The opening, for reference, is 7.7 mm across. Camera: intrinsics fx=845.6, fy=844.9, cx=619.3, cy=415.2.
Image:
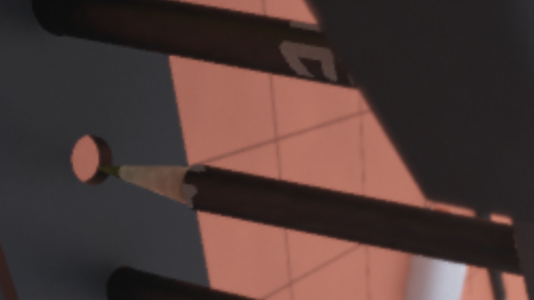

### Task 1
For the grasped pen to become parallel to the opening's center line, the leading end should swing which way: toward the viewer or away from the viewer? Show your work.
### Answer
If it were straight, the grasped pen would be seen about 46° from end-on
It's seen about 49° from end-on
Its rear end leans 49 - 46 = 3° away from the viewer, so its leading end points toward the viewer
Answer: away

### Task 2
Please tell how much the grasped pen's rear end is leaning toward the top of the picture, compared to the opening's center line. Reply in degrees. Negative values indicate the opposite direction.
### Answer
+1

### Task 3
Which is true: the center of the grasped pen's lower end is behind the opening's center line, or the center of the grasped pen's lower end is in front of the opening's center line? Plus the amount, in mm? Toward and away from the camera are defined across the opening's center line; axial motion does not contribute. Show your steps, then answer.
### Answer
Leading end at (100, 168), opening at (93, 160)
Gap along the axis ≈ 0.2 mm
Pushed straight in, it lands at (99, 167)
Its miss has a component of 6.9 px away from the viewer
Scale that way ≈ 5.35 px/mm
Offset = 6.9 / 5.35 = 1.3 mm
Answer: behind, 1.3 mm

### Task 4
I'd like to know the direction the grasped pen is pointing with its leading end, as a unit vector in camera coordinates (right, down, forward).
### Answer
[-0.97, -0.21, 0.13]
